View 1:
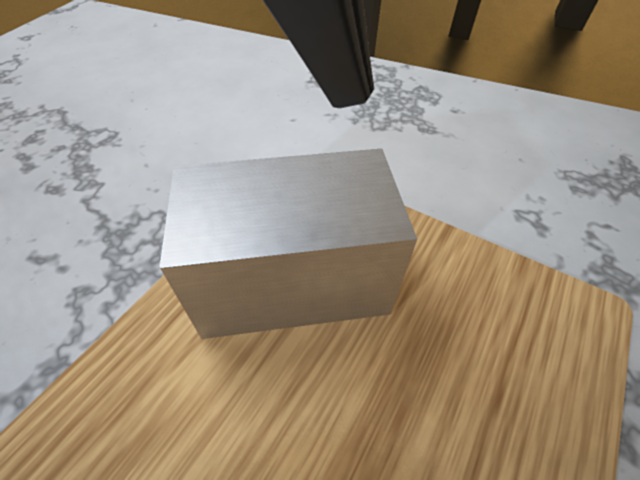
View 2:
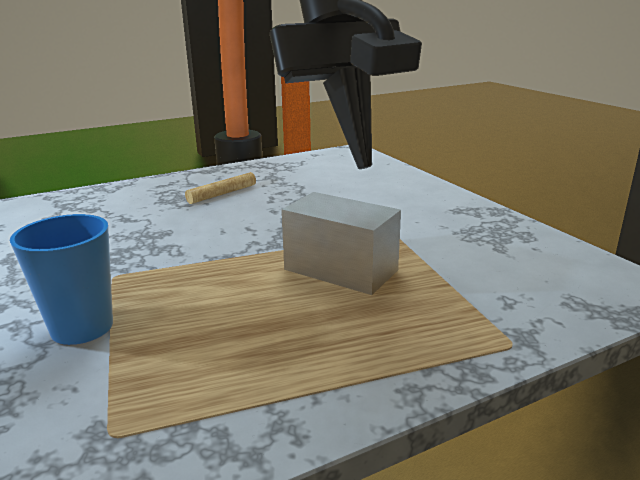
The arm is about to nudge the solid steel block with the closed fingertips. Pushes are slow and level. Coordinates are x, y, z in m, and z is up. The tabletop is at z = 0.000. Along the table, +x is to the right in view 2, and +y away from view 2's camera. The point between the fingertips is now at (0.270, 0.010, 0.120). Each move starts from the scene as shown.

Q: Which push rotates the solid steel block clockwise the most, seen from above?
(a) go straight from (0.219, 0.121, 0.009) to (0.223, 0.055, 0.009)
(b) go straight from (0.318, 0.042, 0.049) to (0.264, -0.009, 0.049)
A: (b)
